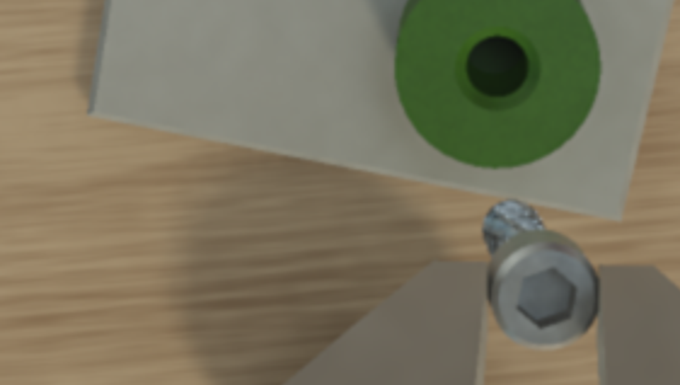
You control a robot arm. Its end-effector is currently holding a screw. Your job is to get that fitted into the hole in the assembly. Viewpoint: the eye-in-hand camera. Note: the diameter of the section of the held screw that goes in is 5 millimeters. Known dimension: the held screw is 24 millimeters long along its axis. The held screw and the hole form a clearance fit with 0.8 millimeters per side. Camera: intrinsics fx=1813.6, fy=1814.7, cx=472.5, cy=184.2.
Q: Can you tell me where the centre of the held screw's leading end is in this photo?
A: (511, 228)
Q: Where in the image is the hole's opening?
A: (497, 68)
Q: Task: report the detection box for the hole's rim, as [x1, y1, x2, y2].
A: [466, 37, 529, 99]
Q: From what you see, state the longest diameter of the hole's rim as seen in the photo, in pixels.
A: 63
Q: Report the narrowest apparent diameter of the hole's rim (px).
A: 62
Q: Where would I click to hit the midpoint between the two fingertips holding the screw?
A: (542, 298)
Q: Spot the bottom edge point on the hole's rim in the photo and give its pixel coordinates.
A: (497, 99)
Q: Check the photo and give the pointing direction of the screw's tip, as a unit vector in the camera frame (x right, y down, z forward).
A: [-0.08, -0.18, 0.98]
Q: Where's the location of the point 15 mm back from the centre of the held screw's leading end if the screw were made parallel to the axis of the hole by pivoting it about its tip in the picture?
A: (518, 286)
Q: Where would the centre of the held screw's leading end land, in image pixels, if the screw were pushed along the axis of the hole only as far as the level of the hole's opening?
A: (497, 115)
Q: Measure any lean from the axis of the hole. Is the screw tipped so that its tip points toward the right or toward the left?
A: Its tip points toward the left.
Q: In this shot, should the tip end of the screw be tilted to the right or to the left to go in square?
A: It should be tilted to the right.
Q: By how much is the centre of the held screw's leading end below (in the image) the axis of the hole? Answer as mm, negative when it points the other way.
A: 4.9
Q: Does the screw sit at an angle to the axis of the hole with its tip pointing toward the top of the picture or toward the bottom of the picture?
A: Down
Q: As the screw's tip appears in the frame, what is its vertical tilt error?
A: Tip tilted down
